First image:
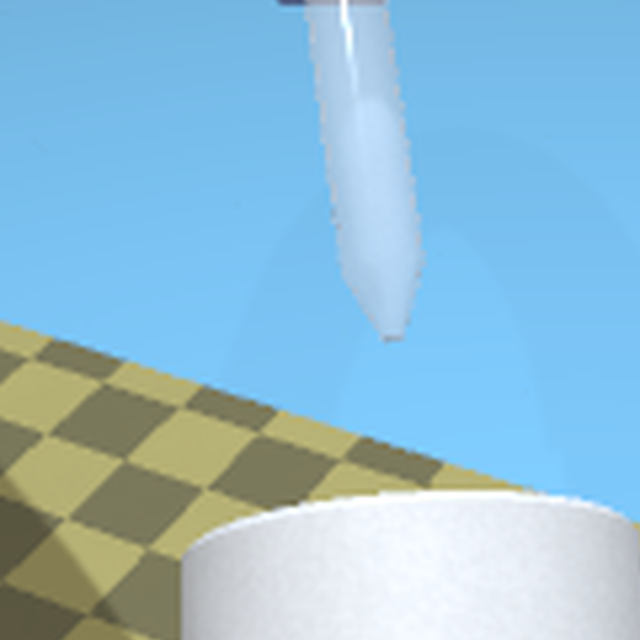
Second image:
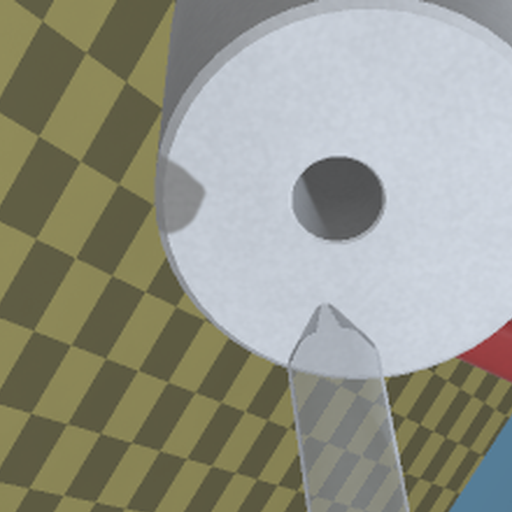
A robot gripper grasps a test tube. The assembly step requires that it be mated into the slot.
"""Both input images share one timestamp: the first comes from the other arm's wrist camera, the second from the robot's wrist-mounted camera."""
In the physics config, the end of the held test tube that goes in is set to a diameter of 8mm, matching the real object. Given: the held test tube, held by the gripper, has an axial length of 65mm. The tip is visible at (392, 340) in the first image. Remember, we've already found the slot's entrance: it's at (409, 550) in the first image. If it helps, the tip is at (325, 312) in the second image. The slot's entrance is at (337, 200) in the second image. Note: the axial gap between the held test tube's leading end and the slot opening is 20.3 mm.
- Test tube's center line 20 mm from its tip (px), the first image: (365, 140)
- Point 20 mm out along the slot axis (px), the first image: (398, 338)
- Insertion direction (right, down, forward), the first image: [0.07, 0.92, -0.39]
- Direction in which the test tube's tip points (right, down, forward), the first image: [0.15, 0.95, -0.28]
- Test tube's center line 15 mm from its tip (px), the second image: (343, 425)
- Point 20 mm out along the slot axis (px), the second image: (342, 309)
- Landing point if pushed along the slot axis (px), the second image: (321, 201)
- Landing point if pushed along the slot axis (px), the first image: (403, 553)

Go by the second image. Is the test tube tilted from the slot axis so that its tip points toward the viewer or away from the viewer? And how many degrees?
7° toward

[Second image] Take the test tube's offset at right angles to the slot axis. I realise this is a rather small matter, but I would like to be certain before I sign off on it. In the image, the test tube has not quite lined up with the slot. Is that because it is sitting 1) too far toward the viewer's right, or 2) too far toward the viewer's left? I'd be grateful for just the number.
2

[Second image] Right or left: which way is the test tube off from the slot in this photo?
It's off to the left.

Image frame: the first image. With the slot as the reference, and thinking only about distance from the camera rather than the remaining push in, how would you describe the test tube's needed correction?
Closer to the camera

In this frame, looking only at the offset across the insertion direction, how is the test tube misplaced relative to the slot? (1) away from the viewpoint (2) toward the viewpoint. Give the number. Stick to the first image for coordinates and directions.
1
